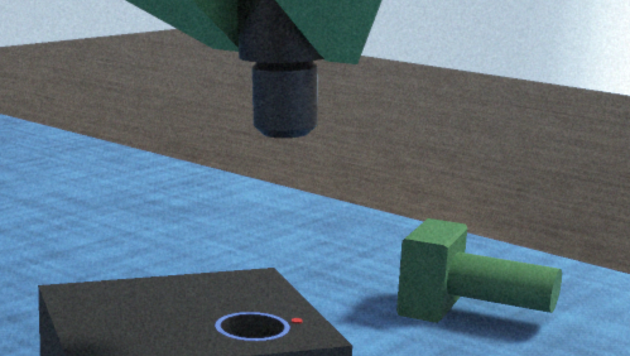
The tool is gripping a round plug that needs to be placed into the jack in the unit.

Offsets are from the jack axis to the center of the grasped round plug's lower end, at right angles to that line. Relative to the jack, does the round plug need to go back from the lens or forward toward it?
Forward toward the lens, 4.2 mm.

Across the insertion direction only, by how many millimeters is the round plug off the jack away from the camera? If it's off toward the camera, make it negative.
+4.2 mm

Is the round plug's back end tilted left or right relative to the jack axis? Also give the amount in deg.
Left, 3°

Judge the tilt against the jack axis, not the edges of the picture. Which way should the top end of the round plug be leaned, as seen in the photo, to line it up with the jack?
Right

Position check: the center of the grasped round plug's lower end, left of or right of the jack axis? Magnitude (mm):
Right, 4.8 mm

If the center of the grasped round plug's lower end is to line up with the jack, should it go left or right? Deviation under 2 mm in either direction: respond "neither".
Left

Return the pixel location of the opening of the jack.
[252, 326]

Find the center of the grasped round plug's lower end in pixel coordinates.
[285, 133]

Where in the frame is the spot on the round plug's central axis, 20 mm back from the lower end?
[283, 22]

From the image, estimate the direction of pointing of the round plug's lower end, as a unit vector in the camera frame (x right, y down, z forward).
[0.03, 0.96, 0.28]

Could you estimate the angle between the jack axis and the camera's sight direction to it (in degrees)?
68°

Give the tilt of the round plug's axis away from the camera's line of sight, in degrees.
79°

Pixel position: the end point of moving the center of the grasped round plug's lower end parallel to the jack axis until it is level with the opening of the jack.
[277, 318]

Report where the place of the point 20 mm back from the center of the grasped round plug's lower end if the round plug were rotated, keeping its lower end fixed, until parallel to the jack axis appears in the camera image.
[290, 23]
